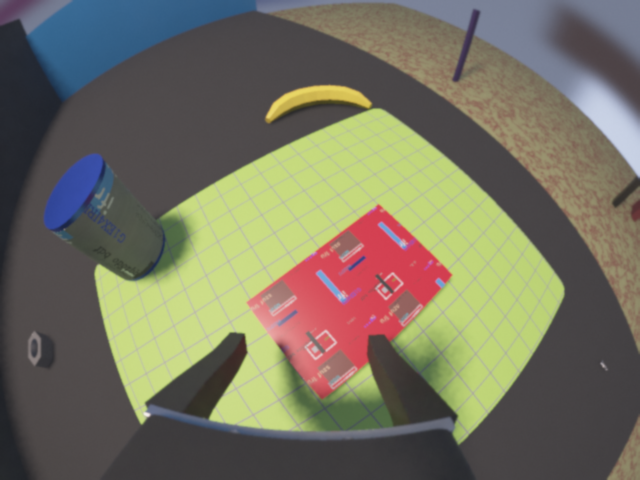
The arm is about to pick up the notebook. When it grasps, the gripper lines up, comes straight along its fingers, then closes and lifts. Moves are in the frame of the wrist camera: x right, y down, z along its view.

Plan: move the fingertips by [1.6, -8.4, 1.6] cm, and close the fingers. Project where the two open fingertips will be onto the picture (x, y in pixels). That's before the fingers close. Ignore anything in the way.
[276, 199] and [390, 199]

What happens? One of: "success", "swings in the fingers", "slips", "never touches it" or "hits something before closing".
never touches it

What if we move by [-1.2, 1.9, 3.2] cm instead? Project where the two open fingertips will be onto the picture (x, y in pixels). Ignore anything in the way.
[244, 349] and [341, 352]

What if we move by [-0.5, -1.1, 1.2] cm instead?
[242, 319] and [356, 321]

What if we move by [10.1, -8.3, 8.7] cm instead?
[386, 213] and [453, 215]

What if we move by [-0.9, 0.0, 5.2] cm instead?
[253, 317] and [343, 318]

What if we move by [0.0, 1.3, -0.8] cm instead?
[245, 368] and [368, 371]

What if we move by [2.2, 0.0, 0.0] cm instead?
[284, 345] and [404, 342]

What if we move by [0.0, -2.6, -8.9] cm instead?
[146, 378] and [441, 392]

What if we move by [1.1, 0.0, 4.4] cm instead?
[277, 321] and [371, 320]
